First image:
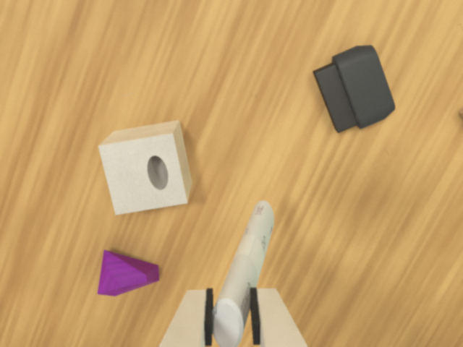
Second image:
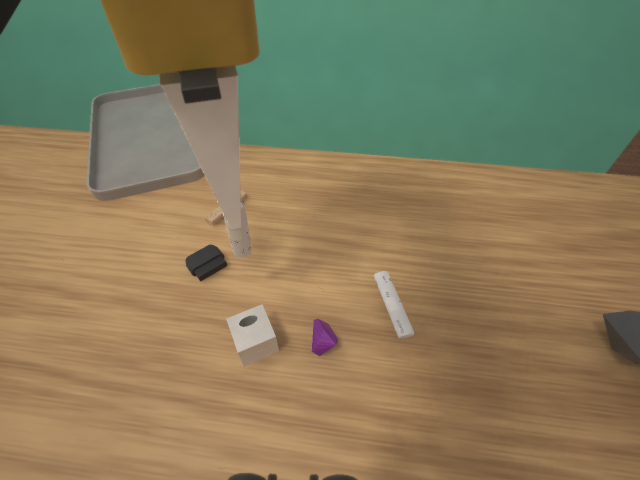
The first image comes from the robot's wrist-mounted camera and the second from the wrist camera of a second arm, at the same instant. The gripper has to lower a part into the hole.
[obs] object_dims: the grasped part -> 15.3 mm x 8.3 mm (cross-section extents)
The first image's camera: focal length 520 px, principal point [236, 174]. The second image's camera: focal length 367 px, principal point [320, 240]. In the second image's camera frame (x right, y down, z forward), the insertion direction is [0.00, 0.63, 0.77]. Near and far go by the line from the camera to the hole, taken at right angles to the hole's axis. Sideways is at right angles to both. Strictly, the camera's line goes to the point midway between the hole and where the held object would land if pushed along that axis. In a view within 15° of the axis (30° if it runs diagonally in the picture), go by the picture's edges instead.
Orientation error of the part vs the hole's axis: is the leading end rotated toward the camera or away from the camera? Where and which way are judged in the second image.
away

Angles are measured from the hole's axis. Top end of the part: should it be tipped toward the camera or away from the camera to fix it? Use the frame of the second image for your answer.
away

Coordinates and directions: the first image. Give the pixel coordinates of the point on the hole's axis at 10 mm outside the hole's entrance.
[154, 179]

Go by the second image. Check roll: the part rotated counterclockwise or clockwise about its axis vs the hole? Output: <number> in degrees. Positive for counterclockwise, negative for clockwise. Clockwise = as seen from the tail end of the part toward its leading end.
-8.8

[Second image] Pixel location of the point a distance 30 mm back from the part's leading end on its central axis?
[239, 234]

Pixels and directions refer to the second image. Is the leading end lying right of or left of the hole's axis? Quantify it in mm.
right, 11.3 mm

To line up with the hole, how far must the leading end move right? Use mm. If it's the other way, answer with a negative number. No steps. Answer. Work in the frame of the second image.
-11.3

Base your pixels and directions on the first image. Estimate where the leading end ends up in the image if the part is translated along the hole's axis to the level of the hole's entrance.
[258, 189]

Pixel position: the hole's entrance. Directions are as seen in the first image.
[157, 172]

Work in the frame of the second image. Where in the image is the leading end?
[243, 252]

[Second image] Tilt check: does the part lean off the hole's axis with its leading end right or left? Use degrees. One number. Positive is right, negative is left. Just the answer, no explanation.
-1.0

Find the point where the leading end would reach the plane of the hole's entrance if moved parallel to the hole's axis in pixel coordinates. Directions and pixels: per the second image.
[249, 276]

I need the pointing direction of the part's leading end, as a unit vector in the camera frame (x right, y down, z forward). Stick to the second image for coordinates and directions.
[-0.09, 0.48, 0.87]

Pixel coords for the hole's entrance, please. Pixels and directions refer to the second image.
[248, 321]

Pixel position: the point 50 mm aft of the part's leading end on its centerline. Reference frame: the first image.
[239, 289]

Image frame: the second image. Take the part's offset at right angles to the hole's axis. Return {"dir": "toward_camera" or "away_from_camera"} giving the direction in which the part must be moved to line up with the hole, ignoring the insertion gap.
{"dir": "toward_camera"}

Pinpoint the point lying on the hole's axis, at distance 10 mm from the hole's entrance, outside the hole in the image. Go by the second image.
[246, 315]

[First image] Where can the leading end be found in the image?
[263, 218]
